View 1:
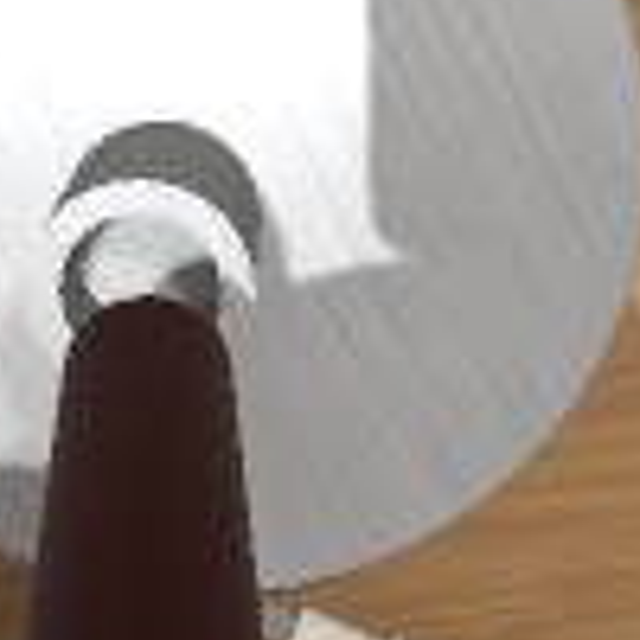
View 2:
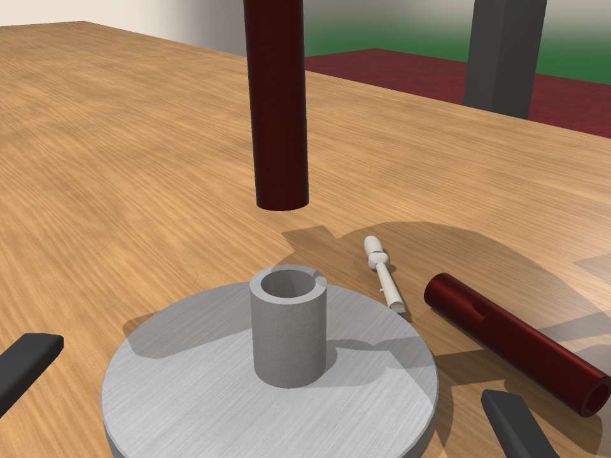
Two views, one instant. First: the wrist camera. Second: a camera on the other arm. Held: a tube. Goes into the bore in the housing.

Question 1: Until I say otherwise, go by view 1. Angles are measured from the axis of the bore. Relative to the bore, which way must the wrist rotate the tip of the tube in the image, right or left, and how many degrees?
Right, 4 degrees
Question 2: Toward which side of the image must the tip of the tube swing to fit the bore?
Right
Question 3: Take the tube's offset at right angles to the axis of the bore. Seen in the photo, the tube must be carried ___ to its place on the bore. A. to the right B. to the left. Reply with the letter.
B
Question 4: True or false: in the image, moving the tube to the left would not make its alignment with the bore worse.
True
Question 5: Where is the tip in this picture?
(147, 376)
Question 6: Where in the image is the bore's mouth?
(140, 291)
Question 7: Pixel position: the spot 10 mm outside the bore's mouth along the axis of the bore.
(131, 320)
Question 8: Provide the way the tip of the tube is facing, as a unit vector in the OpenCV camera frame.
[-0.05, -0.28, 0.96]
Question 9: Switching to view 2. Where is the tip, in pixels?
(282, 202)
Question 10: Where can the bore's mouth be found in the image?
(288, 283)
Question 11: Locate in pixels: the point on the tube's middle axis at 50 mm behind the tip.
(274, 22)
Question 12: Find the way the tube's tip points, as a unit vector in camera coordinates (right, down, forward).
[0.03, 0.93, 0.36]
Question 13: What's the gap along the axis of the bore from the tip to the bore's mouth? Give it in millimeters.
26.2 mm
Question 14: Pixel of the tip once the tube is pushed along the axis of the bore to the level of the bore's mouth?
(284, 278)
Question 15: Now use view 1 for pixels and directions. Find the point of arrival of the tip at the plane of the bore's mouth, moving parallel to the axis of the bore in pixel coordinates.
(167, 294)
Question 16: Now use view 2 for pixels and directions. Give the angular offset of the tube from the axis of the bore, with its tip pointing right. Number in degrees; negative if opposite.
1
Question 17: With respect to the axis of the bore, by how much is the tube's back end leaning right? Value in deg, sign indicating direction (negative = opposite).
-1
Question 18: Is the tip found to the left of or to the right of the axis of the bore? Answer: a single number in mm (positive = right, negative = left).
-1.1
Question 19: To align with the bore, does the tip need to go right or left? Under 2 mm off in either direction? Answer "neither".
neither
